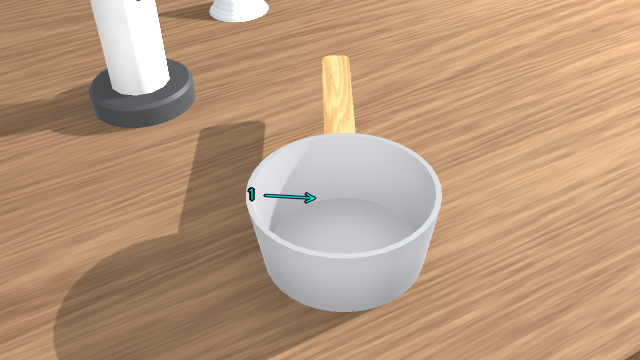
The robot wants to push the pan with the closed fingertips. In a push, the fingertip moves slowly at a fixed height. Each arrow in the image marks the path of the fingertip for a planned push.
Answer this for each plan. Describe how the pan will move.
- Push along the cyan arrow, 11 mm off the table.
It slides, and turns clockwise by about 10° (seen from above).
